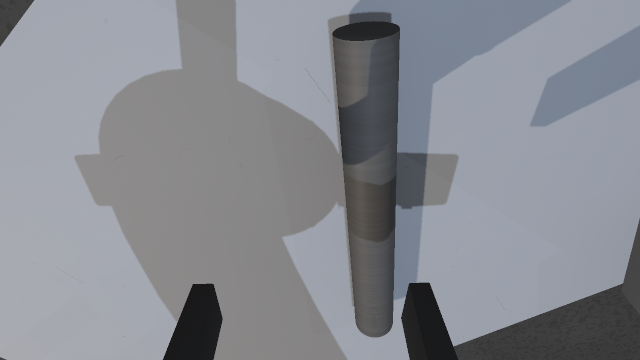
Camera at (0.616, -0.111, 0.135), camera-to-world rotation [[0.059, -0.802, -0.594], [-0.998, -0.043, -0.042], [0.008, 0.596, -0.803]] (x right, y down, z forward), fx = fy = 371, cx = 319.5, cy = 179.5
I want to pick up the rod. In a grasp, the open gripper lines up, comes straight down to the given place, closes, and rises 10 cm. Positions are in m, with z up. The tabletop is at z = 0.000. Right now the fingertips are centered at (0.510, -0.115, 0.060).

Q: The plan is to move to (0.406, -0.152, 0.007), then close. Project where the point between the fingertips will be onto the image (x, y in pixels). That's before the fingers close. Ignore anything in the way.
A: (364, 332)

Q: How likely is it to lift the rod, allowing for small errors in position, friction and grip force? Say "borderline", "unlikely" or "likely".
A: unlikely
